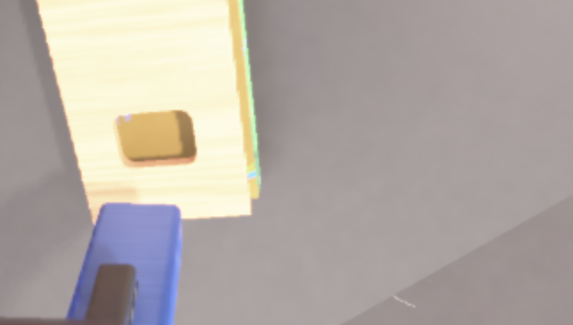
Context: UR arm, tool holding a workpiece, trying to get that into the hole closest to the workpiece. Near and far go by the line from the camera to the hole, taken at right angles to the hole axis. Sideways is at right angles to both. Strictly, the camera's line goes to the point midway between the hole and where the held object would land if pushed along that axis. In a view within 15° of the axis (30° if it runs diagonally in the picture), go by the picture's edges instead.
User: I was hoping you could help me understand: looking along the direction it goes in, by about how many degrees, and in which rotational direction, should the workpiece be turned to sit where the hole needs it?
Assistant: 8.5° counterclockwise

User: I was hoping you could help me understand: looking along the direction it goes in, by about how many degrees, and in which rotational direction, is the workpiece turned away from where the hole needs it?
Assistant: 8.5° clockwise

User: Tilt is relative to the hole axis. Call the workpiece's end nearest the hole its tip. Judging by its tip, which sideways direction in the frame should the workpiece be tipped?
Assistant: Right

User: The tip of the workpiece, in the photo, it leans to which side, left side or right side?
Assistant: left

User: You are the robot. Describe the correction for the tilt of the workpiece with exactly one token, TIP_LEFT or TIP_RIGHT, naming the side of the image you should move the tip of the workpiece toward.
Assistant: TIP_RIGHT

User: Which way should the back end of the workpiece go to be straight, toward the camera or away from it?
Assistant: Away from the camera, by 4.1°.

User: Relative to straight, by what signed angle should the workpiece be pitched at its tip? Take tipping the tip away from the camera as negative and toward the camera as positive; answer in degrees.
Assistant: +4.1°

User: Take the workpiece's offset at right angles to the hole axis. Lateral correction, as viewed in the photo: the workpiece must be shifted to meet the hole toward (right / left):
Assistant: Left

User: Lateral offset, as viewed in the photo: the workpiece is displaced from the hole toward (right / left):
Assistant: Right

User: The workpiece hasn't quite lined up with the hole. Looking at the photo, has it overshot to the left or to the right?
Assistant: It has overshot to the right.

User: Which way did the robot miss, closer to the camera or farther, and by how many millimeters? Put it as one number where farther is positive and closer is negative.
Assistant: +4.6 mm

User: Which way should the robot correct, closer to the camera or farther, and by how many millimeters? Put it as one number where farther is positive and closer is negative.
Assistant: -4.6 mm

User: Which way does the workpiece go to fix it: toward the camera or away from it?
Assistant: Toward the camera, 4.6 mm.
